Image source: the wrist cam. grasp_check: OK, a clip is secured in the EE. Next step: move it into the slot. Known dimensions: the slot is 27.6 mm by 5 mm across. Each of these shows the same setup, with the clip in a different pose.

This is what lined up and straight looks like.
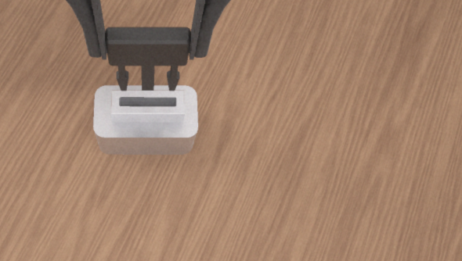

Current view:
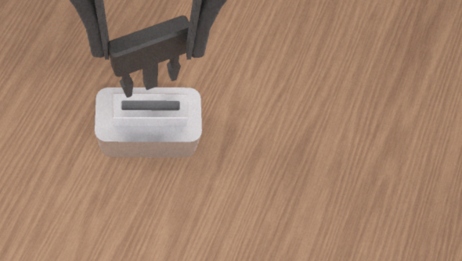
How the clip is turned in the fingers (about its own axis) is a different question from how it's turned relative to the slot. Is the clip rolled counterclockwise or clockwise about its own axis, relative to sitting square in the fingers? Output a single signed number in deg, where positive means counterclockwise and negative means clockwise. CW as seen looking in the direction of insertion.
21.7
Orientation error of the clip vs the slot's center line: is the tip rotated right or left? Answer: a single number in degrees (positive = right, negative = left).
0.8
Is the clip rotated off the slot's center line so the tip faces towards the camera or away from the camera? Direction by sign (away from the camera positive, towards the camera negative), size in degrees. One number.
0.0
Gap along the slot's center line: 11.1 mm

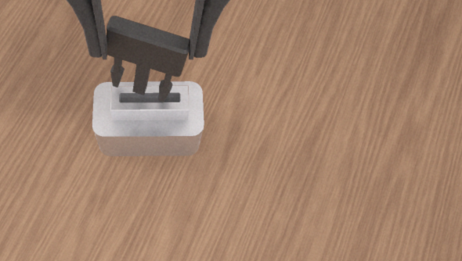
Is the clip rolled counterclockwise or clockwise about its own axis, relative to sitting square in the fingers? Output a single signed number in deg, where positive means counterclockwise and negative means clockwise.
-16.5
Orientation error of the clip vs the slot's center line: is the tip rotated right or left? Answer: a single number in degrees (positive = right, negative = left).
-7.4
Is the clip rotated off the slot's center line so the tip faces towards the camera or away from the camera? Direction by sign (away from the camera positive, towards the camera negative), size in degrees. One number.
-0.9
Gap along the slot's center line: 3.1 mm

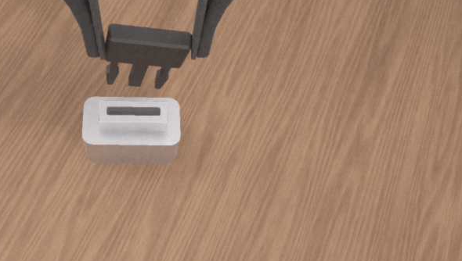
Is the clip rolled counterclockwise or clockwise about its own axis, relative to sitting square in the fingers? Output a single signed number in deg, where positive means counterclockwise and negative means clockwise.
-0.7
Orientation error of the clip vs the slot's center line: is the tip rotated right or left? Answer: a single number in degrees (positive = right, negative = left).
-8.6
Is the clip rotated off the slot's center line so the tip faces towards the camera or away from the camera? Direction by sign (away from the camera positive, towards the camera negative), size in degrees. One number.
7.2
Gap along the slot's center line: 30.9 mm
